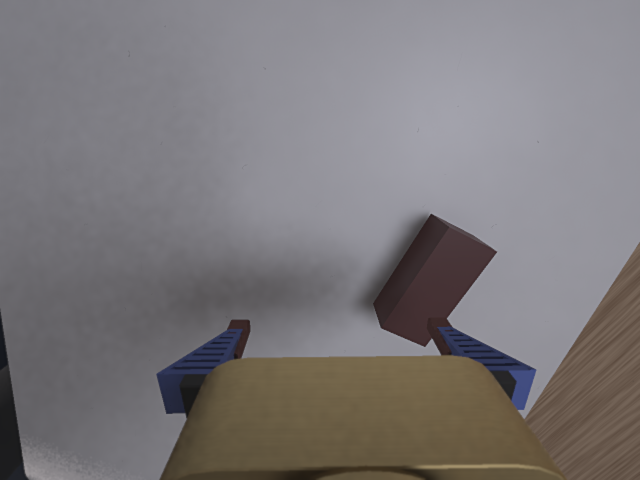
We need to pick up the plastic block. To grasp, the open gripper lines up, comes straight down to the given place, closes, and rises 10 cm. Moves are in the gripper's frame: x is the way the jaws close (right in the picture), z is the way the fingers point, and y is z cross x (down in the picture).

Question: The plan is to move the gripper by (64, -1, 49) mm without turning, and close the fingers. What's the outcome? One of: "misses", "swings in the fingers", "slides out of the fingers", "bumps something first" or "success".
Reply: success

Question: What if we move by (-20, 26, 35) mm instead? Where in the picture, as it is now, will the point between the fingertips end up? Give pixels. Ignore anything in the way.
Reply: (303, 324)

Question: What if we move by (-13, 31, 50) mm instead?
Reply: (314, 317)

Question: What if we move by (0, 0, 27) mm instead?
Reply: (335, 296)

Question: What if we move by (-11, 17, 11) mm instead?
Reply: (317, 337)
